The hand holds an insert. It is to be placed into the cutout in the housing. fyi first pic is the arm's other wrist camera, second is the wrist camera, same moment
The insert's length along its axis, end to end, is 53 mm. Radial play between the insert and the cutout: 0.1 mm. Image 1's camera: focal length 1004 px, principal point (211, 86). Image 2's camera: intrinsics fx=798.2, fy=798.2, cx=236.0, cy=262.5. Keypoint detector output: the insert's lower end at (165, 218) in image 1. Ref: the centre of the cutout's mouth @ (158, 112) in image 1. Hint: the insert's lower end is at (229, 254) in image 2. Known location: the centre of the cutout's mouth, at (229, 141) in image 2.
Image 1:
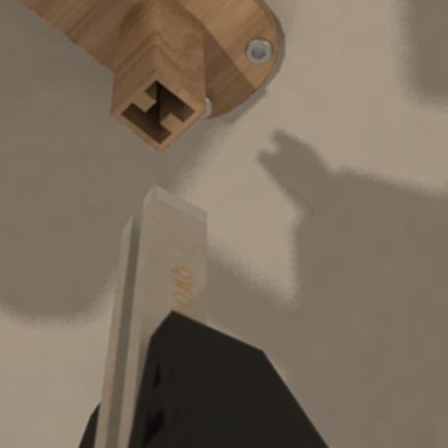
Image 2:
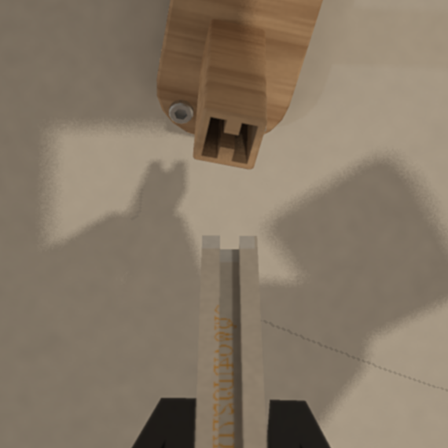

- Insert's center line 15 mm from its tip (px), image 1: (159, 301)
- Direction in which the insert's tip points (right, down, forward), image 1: [0.00, -0.45, 0.89]
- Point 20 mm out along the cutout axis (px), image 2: (226, 229)
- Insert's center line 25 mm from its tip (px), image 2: (230, 407)
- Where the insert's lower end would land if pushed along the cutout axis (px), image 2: (232, 147)
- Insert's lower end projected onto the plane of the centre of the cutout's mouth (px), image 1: (167, 113)

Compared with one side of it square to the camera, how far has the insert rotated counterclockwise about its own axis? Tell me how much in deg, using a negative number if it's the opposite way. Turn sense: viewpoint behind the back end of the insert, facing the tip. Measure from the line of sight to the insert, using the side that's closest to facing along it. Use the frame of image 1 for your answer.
-27

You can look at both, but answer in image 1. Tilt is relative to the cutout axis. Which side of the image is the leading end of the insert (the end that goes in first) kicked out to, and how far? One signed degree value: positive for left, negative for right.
-2°

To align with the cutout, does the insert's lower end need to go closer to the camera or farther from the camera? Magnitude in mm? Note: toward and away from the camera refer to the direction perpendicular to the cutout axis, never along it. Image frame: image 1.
Closer, 0.1 mm

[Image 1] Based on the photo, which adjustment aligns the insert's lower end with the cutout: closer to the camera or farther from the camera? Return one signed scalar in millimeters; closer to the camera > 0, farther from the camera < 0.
0.1

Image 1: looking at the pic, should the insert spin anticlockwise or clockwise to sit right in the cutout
clockwise

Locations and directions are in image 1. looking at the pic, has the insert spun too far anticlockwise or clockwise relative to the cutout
anticlockwise

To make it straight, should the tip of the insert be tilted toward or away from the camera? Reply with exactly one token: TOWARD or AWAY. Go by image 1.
TOWARD

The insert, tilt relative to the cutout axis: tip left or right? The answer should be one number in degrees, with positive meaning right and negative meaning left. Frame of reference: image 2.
-1

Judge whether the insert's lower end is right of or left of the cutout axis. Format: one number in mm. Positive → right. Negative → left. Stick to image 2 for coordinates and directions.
0.5
